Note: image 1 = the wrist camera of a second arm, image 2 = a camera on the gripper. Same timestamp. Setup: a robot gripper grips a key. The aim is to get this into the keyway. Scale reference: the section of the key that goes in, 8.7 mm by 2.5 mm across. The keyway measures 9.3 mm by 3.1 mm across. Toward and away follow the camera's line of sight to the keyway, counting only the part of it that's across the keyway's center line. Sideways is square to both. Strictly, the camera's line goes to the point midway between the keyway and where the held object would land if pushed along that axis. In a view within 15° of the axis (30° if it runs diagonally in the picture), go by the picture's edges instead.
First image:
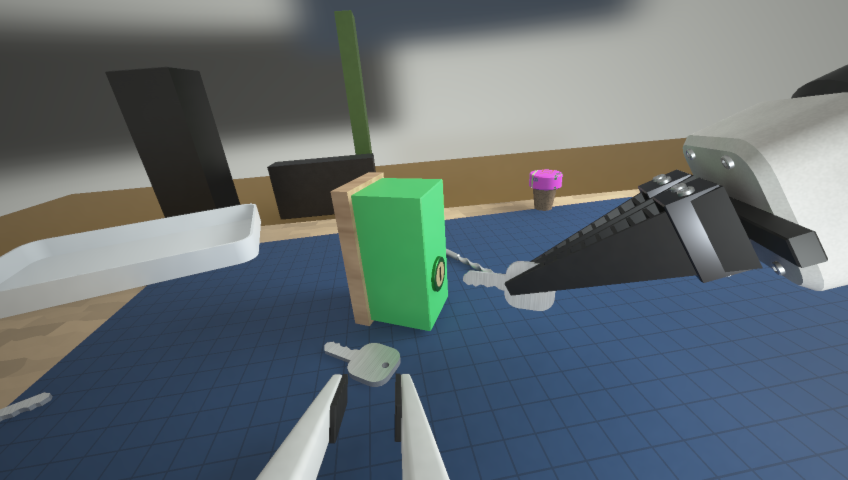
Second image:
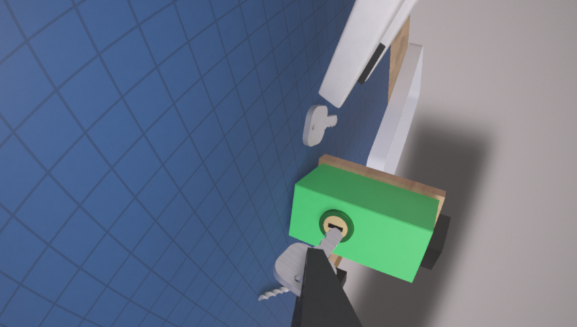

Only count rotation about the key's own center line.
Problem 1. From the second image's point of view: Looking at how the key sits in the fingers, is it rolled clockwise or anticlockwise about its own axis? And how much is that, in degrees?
clockwise, 9 degrees
